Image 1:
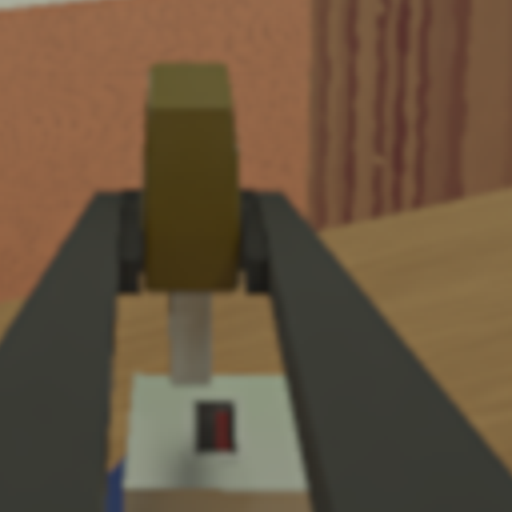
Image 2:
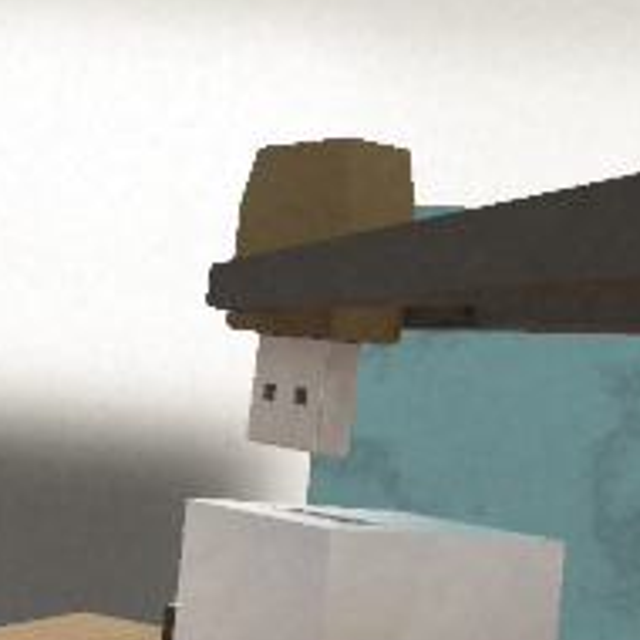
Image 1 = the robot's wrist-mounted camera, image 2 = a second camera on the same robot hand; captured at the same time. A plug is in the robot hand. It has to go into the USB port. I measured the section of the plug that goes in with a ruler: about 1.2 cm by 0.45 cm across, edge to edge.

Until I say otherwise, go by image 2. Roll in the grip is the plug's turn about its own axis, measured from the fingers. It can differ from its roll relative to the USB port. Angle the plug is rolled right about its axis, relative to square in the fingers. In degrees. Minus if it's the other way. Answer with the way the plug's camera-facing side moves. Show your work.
Across its leading end, its midline runs from (278, 446) to (311, 449)
Square in the fingers, that would run from (278, 447) to (311, 449)
So it's rolled about 0°
Answer: 0
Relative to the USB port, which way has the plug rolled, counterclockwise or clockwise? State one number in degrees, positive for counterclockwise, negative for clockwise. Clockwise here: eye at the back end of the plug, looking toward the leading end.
2
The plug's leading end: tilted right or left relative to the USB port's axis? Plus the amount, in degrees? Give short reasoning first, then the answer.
Leading end at (295, 448)
30 mm back along its center line: (328, 170)
If it were straight, that would be at (322, 171)
The difference has a component of 6.9 px right
At about 9.51 px/mm, that's 6.9 / 9.51 = 0.7 mm
Its back end leans asin(0.7 / 30) = 1° that way, so its leading end points left
Answer: left, 1°
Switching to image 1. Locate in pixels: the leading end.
(189, 359)
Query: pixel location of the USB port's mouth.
(214, 426)
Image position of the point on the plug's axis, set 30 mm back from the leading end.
(189, 104)
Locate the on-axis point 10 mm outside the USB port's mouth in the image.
(215, 343)
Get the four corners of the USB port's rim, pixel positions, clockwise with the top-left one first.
(193, 400), (234, 400), (237, 455), (193, 454)
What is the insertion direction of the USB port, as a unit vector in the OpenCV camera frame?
[0.00, 0.98, 0.21]
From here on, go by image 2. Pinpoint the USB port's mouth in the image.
(324, 516)
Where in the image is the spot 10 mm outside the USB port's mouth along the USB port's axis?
(333, 422)
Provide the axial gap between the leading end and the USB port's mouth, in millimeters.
6.9 mm
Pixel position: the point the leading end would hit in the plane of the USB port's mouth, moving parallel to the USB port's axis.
(288, 512)
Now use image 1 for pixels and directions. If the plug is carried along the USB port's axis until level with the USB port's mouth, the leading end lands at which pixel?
(189, 415)
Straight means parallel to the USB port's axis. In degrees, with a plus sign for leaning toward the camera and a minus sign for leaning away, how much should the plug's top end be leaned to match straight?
-2°
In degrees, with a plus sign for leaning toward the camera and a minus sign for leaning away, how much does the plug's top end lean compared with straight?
+2°
